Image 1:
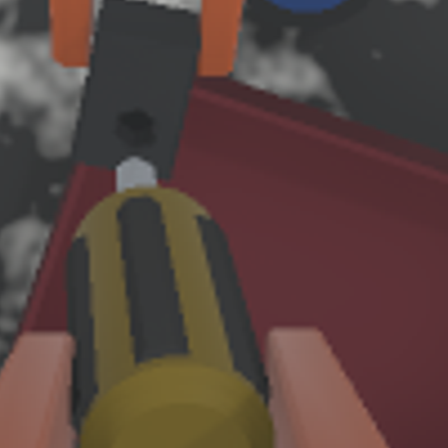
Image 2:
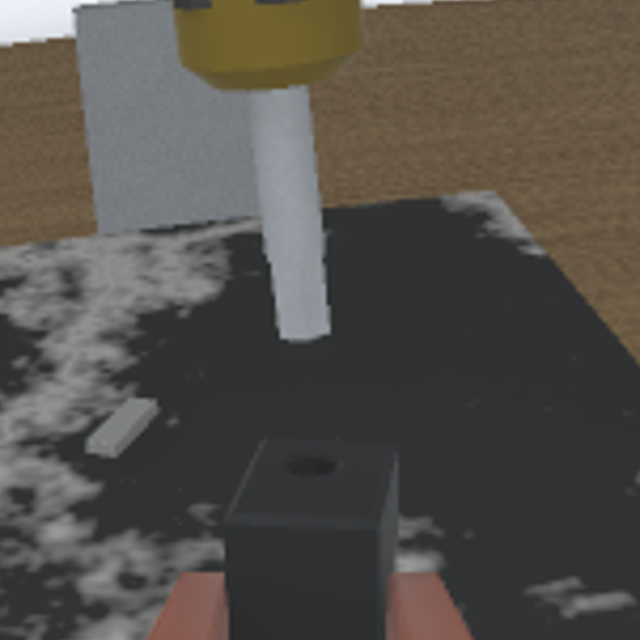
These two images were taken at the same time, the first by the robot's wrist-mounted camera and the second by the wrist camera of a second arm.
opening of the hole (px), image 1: (135, 130)
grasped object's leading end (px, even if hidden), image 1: (134, 176)
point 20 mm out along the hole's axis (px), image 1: (130, 175)
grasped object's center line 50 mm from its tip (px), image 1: (154, 301)
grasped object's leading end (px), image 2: (304, 332)
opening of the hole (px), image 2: (310, 463)
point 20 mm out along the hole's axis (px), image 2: (308, 309)
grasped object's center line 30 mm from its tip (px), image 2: (277, 90)
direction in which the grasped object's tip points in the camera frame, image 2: [0.10, 0.89, 0.43]
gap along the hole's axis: 16.6 mm
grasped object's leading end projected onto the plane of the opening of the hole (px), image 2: (306, 458)
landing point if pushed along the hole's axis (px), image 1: (138, 138)
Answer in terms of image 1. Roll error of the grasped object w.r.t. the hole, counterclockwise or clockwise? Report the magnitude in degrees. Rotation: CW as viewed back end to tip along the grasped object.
Unclear from this view: somewhere between 8.0° counterclockwise and 36.0° counterclockwise. I'd look again from closer, or from another side.
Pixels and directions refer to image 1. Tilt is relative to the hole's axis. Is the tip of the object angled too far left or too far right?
Too far left
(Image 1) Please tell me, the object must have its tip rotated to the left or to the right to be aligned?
To the right.
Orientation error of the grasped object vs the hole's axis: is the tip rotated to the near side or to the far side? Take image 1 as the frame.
far side
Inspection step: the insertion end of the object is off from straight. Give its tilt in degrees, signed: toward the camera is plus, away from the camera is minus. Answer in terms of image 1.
-4.0°
